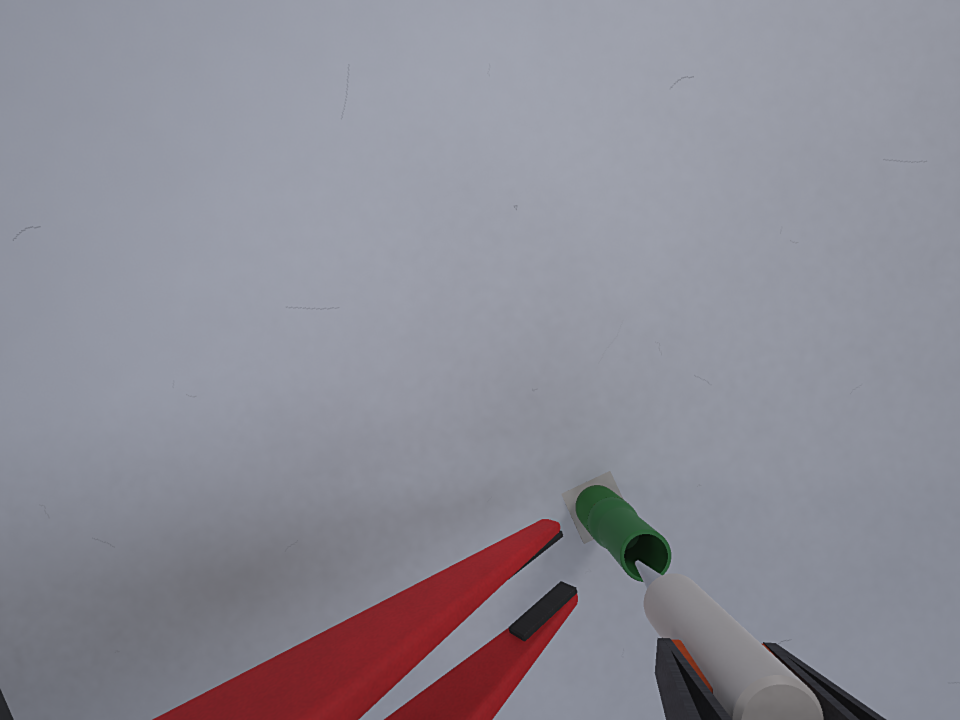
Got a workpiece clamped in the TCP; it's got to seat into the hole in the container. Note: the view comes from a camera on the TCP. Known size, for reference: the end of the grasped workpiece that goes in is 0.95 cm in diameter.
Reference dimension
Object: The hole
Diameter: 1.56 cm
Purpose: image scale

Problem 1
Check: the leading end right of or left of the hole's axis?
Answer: left

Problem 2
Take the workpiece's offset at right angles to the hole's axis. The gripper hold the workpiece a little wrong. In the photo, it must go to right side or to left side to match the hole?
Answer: Right side

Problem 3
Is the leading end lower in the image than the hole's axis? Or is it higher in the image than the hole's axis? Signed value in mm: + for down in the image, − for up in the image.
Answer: -0.4

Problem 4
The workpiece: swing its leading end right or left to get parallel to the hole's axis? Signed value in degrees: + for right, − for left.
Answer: -1

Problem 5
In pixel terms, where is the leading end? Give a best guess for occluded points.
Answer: [637, 563]

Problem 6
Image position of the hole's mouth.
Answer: [646, 556]

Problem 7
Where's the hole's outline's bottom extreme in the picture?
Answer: [646, 578]

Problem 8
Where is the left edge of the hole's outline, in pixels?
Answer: [624, 556]

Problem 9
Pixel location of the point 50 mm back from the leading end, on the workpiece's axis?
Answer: [714, 650]

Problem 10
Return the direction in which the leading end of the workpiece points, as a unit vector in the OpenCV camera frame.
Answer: [-0.01, 0.04, 1.00]

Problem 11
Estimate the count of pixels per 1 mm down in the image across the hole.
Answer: 2.9

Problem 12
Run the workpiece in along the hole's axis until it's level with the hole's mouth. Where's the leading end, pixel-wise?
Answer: [630, 555]
